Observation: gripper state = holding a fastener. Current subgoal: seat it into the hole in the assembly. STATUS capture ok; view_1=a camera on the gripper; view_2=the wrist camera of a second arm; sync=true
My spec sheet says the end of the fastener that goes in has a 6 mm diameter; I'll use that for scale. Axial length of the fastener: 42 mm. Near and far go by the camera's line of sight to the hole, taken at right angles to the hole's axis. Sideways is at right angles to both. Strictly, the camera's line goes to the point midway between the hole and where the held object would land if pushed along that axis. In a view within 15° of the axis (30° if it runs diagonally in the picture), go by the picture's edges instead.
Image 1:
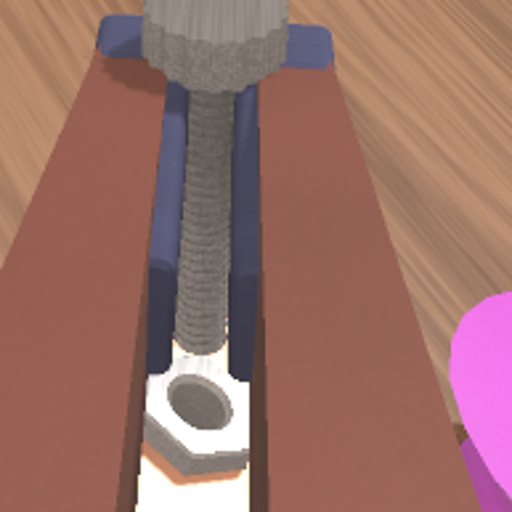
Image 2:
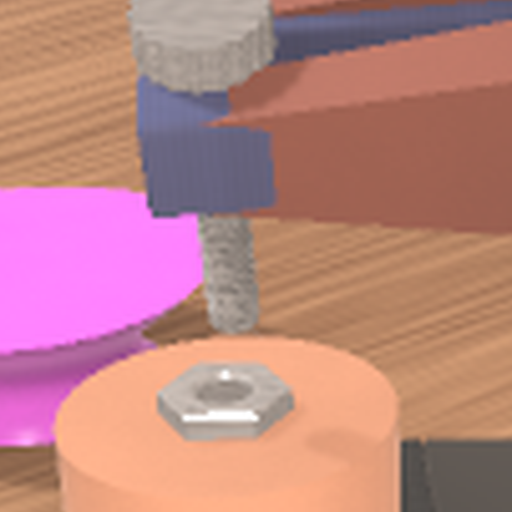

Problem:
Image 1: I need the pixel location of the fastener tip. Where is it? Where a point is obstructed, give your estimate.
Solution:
(200,338)
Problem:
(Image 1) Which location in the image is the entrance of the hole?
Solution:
(200,402)
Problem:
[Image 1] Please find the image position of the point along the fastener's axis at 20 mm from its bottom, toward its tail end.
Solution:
(207,189)
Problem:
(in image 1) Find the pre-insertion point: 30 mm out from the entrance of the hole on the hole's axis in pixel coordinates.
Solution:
(296,207)
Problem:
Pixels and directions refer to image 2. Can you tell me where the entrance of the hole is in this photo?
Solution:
(223,387)
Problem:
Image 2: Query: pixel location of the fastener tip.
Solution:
(234,317)
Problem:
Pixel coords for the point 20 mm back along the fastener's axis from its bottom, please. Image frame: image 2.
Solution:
(219,179)
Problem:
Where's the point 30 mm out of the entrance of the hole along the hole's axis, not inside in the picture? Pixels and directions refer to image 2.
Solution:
(203,146)
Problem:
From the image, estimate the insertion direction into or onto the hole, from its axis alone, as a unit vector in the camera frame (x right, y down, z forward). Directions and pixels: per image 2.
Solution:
[0.06, 0.84, 0.54]
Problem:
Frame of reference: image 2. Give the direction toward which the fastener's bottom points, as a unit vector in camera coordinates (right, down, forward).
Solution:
[0.07, 0.64, 0.77]
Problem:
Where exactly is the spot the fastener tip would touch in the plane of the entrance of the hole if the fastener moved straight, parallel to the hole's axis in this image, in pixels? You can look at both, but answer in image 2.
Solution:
(241,401)
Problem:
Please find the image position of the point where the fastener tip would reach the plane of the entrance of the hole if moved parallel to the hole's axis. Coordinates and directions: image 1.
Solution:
(167,406)
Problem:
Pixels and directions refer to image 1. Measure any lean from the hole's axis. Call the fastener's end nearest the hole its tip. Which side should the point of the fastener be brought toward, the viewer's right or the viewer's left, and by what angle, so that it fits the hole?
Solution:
The viewer's left, 17.3°
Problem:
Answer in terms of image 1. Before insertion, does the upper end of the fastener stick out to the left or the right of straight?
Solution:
left
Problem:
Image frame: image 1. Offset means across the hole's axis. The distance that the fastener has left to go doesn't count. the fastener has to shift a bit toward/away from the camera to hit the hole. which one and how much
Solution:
away, 3.1 mm
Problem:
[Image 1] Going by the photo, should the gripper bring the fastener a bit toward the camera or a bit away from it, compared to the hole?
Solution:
A bit away from the camera, 3.1 mm.
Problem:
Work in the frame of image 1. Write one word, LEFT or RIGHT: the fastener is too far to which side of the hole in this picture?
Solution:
LEFT
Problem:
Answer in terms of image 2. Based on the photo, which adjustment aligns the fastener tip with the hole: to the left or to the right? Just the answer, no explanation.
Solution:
Left
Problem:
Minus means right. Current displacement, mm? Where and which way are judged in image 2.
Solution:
-2.0 mm
